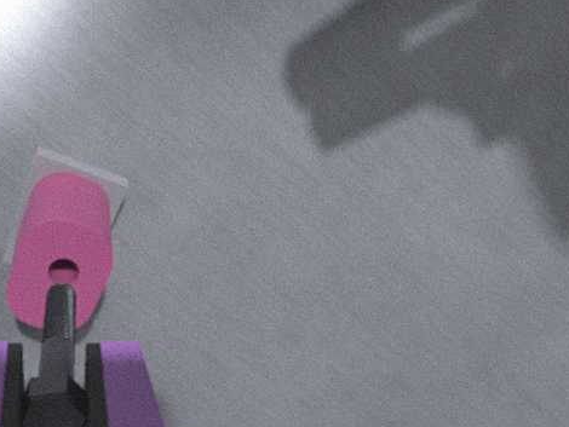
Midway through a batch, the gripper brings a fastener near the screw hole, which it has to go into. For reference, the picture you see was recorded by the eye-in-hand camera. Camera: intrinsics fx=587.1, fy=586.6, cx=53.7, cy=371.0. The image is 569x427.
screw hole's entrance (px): [63, 272]
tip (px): [61, 295]
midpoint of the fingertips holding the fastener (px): [54, 371]
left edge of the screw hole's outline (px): [47, 271]
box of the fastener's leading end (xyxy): [46, 282, 75, 308]
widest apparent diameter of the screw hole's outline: 31 px
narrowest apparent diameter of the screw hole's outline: 27 px
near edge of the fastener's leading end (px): [62, 282]
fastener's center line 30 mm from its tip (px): [55, 382]
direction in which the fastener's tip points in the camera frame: [0.04, -0.56, 0.82]
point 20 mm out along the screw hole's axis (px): [59, 326]
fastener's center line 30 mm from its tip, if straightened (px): [54, 396]
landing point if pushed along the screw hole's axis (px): [63, 269]
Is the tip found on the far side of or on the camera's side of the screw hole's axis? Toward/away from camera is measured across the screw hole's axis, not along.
camera's side
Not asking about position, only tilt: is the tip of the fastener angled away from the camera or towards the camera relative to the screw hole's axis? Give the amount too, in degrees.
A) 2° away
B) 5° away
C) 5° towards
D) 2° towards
B
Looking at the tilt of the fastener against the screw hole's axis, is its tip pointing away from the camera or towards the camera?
away
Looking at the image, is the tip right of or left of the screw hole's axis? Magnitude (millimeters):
left, 0.2 mm
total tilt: 5°
